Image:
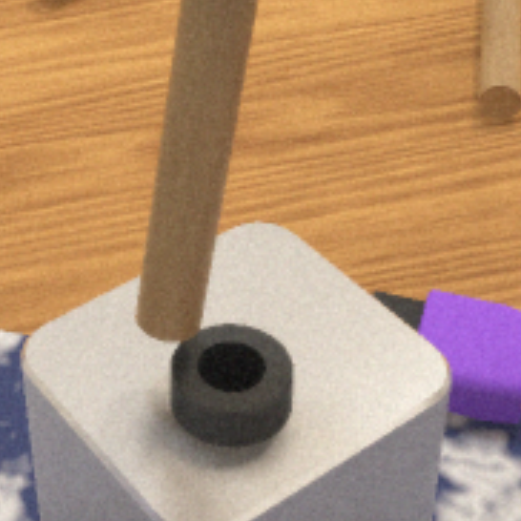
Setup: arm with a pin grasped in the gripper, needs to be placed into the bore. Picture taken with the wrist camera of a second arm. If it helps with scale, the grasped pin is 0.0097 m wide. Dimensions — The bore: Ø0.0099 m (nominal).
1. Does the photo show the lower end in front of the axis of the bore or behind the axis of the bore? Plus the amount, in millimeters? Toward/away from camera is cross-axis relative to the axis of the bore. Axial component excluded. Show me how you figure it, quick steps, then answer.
Lower end at (168,319), bore at (231,366)
Gap along the axis ≈ 5.0 mm
Pushed straight in, it lands at (168,344)
Its miss has a component of 22.1 px away from the viewer
Scale that way ≈ 5.04 px/mm
Offset = 22.1 / 5.04 = 4.4 mm
=> 4.4 mm behind
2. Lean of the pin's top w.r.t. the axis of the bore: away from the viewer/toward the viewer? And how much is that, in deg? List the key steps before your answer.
If it were straight, the pin would be seen about 45° from end-on
It's seen about 50° from end-on
Its top leans 50 - 45 = 5° away from the viewer, so its lower end points toward the viewer
=> 5 degrees away
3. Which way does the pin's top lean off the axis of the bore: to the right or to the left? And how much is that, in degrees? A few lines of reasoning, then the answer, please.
Lower end at (168,319)
50 mm back along its center line: (216,18)
If it were straight, that would be at (159,32)
The difference has a component of 57.2 px to the right
At about 7.94 px/mm, that's 57.2 / 7.94 = 7.2 mm
Its top leans asin(7.2 / 50) = 8° that way, so its lower end points to the left
=> 8 degrees right
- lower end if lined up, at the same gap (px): (231,341)
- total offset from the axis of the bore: 10.1 mm
